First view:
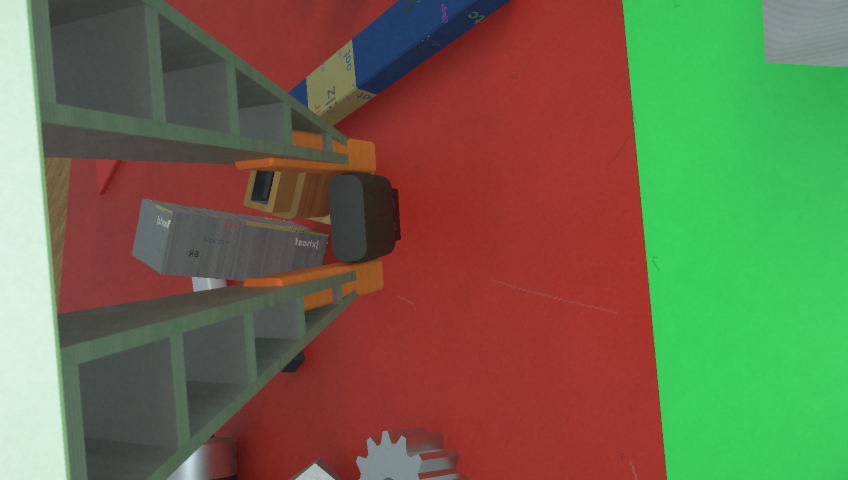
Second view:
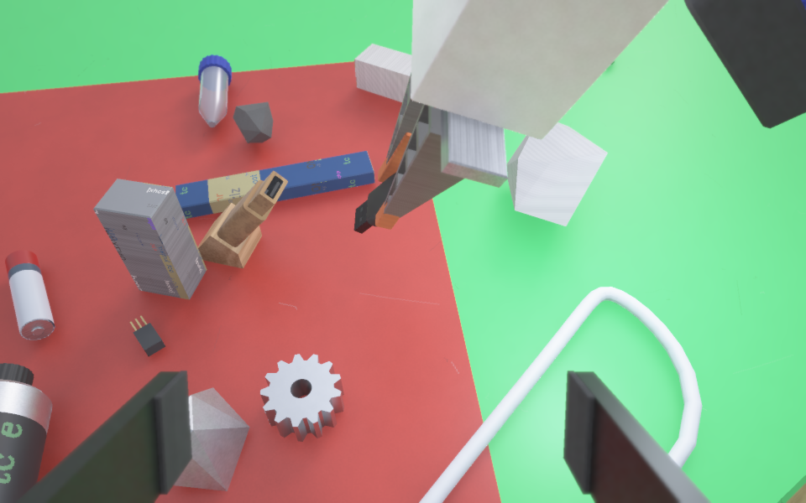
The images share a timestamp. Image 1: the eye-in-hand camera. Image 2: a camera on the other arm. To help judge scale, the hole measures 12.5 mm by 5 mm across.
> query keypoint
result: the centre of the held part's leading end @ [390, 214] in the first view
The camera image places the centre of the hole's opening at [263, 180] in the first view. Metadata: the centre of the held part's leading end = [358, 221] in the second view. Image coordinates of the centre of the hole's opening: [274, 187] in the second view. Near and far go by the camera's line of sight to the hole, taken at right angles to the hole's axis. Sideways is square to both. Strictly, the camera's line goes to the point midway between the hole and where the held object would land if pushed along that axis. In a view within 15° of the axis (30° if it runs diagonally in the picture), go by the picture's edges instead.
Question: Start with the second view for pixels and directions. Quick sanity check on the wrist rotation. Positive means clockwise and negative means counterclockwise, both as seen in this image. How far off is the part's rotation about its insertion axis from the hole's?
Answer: -18°
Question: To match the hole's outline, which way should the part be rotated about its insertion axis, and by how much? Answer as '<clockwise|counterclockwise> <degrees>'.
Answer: clockwise 18
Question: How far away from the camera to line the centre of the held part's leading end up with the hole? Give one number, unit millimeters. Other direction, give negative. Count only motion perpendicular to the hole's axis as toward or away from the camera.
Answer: -10.8
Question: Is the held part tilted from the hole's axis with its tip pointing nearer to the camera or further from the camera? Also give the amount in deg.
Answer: 0°
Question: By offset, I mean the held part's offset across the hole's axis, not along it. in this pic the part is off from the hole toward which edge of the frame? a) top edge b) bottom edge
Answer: b
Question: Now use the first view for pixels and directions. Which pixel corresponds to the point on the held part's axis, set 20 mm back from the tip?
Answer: [369, 216]
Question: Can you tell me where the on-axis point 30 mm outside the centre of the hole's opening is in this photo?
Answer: [208, 175]
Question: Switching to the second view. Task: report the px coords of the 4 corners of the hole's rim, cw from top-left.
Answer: [275, 175], [283, 181], [273, 199], [264, 193]
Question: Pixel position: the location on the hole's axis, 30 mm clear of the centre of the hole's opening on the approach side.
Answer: [305, 154]
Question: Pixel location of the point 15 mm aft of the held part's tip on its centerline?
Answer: [377, 207]
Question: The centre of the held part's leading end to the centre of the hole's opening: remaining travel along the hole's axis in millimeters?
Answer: 15.0 mm
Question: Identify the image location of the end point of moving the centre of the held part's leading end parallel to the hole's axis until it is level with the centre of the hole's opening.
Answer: [341, 234]
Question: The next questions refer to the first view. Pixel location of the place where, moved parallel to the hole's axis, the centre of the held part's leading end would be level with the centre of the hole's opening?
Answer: [402, 213]
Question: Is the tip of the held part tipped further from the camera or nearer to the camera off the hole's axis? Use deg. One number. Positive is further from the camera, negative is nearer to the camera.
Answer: 0
